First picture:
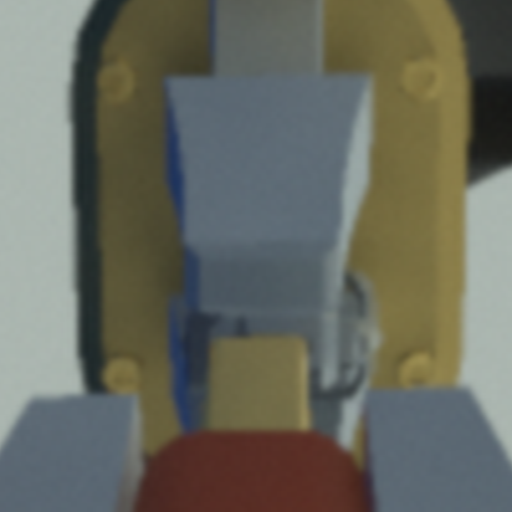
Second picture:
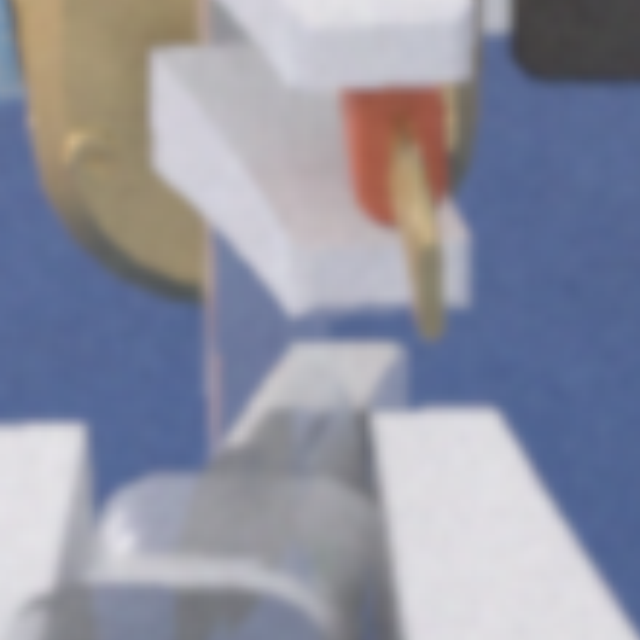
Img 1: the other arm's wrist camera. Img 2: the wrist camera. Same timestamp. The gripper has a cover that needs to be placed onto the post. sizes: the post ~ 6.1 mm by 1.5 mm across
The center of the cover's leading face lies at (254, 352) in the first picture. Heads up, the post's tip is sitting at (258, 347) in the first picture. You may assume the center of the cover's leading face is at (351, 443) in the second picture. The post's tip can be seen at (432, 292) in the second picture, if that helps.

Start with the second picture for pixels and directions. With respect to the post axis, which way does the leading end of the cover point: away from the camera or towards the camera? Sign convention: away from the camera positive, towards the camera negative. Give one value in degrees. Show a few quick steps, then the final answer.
Leading end at (351, 443)
20 mm back along its center line: (282, 566)
If it were straight, that would be at (370, 615)
The difference has a component of 57.8 px towards the camera
At about 21.1 px/mm, that's 57.8 / 21.1 = 2.7 mm
Its rear end leans asin(2.7 / 20) = 8° that way, so its leading end points away from the camera
Final answer: 8

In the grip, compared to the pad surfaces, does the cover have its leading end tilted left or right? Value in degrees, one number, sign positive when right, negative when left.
11

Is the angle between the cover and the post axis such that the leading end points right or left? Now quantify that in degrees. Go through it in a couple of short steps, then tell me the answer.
Leading end at (351, 443)
20 mm back along its center line: (282, 566)
If it were straight, that would be at (370, 615)
The difference has a component of 77.9 px left
At about 23.28 px/mm, that's 77.9 / 23.28 = 3.3 mm
Its rear end leans asin(3.3 / 20) = 9° that way, so its leading end points right
Final answer: 9 degrees right
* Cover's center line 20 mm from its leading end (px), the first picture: (283, 341)
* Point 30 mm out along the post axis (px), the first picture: (262, 258)
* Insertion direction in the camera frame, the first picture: [-0.04, 0.25, -0.97]
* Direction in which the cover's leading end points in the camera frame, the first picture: [-0.15, 0.07, -0.99]
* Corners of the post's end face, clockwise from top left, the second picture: (420, 243), (445, 243), (444, 340), (419, 341)
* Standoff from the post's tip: 22.1 mm
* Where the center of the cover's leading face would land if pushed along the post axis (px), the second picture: (336, 305)
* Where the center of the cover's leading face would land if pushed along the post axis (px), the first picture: (249, 431)
